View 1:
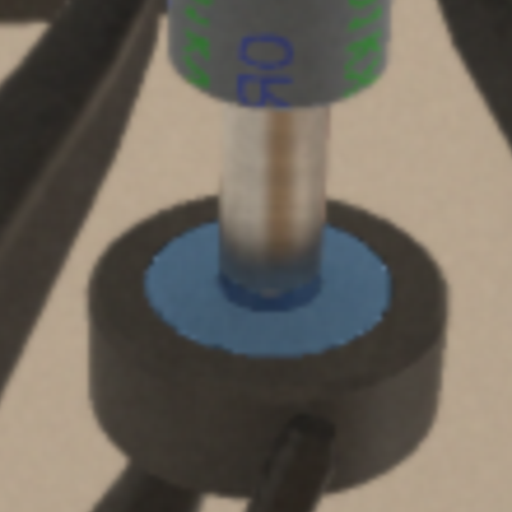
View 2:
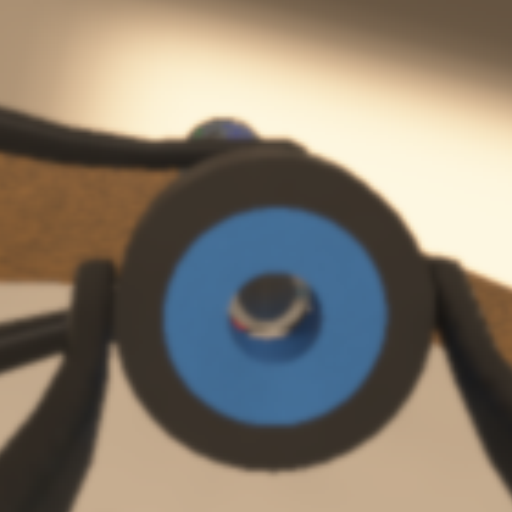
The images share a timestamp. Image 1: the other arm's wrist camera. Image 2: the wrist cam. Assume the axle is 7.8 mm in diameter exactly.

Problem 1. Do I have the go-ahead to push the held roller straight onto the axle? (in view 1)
Yes. It's lined up and straight, so guide it straight on.
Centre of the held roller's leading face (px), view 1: (269, 281)
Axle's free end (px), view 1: (269, 274)
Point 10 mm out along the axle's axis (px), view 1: (264, 377)
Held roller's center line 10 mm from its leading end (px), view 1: (264, 384)
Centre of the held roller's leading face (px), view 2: (267, 294)
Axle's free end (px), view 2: (266, 293)
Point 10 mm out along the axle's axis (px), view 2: (274, 316)
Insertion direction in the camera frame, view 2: [0.01, -0.09, 1.00]
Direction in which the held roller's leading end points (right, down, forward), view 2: [0.01, -0.09, 1.00]
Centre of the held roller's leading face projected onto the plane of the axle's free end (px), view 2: (267, 293)
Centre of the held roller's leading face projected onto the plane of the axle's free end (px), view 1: (269, 274)
